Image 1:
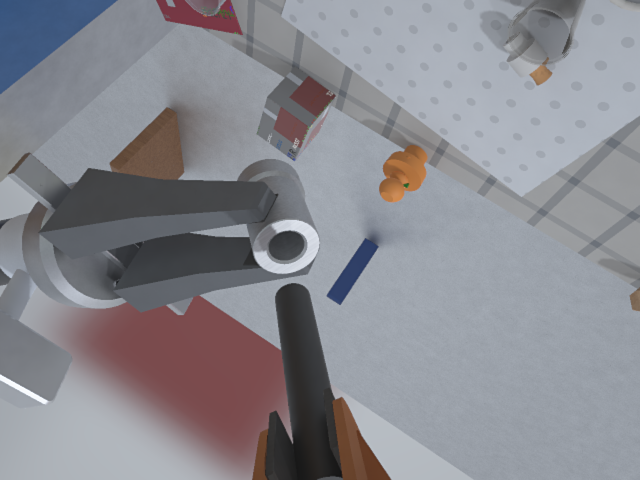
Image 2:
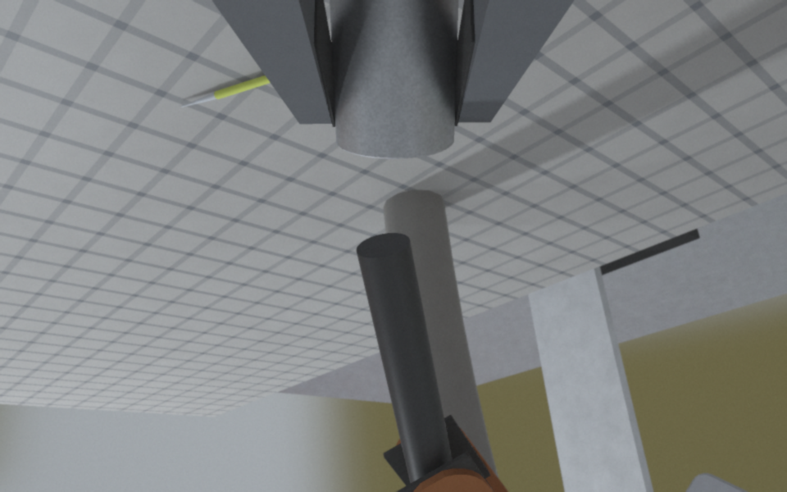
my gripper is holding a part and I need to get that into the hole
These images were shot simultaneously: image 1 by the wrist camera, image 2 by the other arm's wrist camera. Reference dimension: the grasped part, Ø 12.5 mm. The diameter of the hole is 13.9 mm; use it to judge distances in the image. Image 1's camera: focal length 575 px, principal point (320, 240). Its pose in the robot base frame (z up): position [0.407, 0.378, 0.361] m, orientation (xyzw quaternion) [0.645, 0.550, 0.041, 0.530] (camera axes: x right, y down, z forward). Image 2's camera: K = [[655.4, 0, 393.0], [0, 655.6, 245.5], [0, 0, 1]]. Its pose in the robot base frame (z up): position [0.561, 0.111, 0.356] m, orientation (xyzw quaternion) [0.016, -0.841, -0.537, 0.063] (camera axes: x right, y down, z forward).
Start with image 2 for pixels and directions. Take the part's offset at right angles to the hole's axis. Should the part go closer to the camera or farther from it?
Farther
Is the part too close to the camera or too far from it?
Too close
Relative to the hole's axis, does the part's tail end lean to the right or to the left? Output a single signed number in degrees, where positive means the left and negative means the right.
-10
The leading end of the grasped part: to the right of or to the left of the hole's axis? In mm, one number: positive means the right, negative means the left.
-3.0
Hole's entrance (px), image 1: (287, 247)
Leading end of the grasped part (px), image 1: (292, 298)
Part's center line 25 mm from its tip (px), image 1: (300, 342)
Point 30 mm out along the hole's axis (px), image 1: (303, 299)
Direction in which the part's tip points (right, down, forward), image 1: [-0.14, -0.46, 0.88]
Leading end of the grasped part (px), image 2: (383, 245)
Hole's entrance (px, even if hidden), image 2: (395, 141)
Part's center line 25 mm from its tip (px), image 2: (402, 335)
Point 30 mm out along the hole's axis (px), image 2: (396, 262)
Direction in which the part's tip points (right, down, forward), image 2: [-0.18, -0.89, -0.42]
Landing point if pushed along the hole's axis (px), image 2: (381, 147)
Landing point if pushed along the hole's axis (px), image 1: (280, 259)
